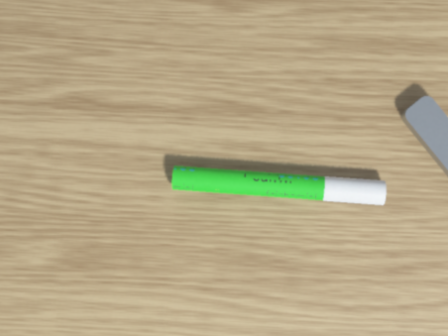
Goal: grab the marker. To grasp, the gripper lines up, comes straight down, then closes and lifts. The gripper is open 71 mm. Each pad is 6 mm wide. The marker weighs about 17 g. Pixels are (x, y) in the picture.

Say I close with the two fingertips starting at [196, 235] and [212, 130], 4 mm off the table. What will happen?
It's held firmly, and lifts cleanly.
